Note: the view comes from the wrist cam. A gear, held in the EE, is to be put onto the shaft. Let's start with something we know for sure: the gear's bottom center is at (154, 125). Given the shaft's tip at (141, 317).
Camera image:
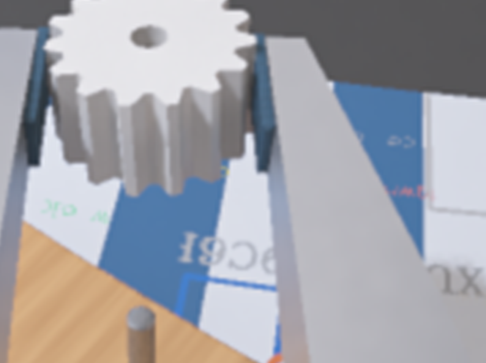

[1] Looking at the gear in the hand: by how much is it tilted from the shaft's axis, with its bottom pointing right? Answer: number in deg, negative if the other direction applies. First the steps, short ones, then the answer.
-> Bottom at (154, 125)
10 mm back along its center line: (151, 80)
If it were straight, that would be at (154, 83)
The difference has a component of 3.4 px left
At about 6.19 px/mm, that's 3.4 / 6.19 = 0.5 mm
Its tail end leans asin(0.5 / 10) = 3° that way, so its bottom points right
=> +3
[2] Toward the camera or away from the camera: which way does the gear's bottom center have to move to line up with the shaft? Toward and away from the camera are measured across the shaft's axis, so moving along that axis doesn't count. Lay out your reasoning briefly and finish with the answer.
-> Bottom at (154, 125), shaft at (141, 317)
Gap along the axis ≈ 36.8 mm
Pushed straight on, it lands at (152, 251)
Its miss has a component of 65.3 px away from the camera
Scale that way ≈ 4.28 px/mm
Offset = 65.3 / 4.28 = 15.3 mm
=> toward
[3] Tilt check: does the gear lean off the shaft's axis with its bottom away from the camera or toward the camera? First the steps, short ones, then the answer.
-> Bottom at (154, 125)
10 mm back along its center line: (151, 80)
If it were straight, that would be at (154, 83)
The difference has a component of 3.6 px away from the camera
At about 4.31 px/mm, that's 3.6 / 4.31 = 0.8 mm
Its tail end leans asin(0.8 / 10) = 5° that way, so its bottom points toward the camera
=> toward
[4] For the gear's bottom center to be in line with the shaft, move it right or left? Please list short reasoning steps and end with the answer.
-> Bottom at (154, 125), shaft at (141, 317)
Gap along the axis ≈ 36.8 mm
Pushed straight on, it lands at (152, 251)
Its miss has a component of 10.8 px right
Scale that way ≈ 5.28 px/mm
Offset = 10.8 / 5.28 = 2.0 mm
=> left
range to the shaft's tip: 18.3 cm
